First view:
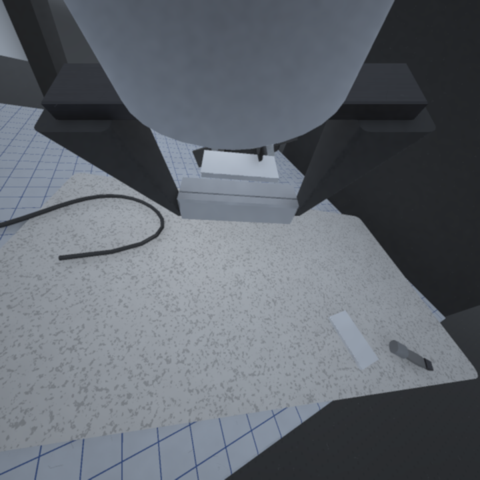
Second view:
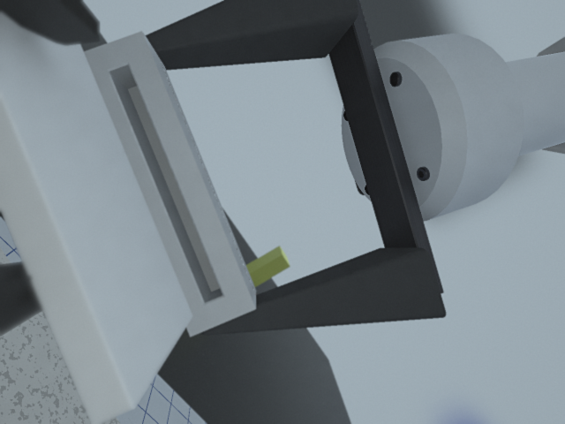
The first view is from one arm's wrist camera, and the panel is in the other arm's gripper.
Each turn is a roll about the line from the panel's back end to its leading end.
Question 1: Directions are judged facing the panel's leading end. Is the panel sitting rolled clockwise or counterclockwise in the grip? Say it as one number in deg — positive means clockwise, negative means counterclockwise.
22
